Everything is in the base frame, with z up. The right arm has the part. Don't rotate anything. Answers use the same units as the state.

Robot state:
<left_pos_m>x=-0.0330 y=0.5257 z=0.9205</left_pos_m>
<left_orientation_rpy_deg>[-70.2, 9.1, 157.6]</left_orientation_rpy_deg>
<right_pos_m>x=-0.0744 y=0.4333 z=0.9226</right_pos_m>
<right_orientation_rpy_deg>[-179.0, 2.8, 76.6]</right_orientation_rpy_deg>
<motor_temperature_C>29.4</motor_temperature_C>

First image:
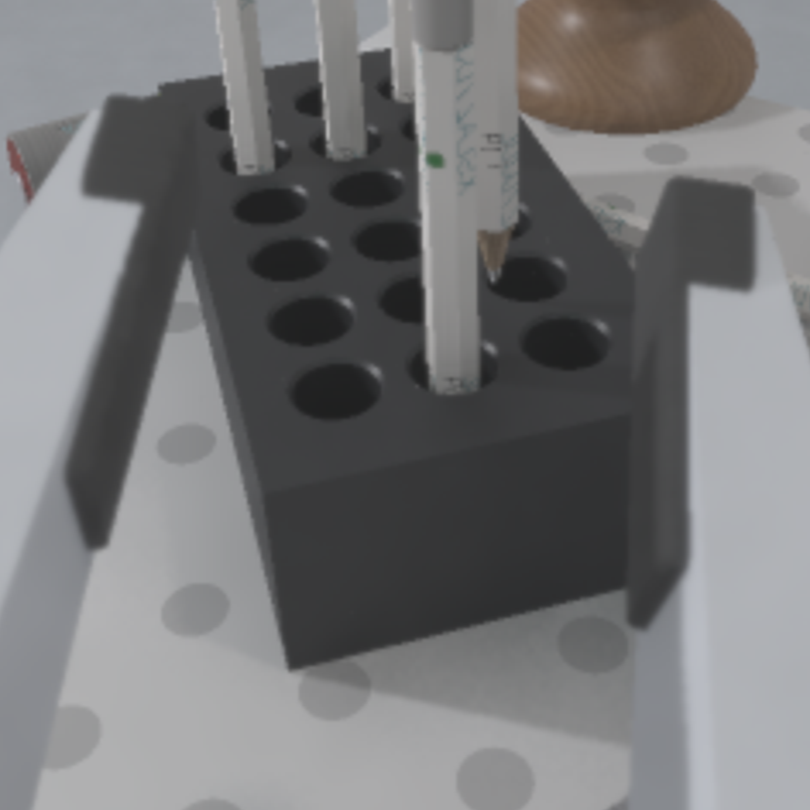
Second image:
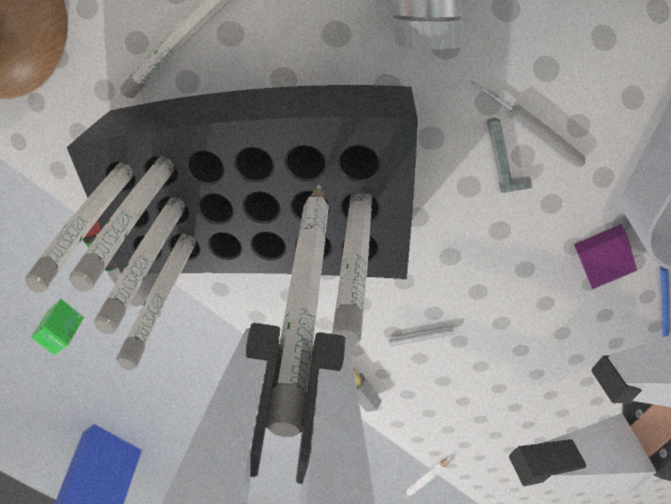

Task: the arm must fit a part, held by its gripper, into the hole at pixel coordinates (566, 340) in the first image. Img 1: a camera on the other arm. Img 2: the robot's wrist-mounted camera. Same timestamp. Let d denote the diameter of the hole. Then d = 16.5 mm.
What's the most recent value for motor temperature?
29.4 C

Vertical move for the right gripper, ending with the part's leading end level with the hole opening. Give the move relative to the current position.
x=0.0000 y=0.0000 z=-0.0045

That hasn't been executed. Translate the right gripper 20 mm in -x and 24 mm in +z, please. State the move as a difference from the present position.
x=-0.0200 y=0.0000 z=0.0240
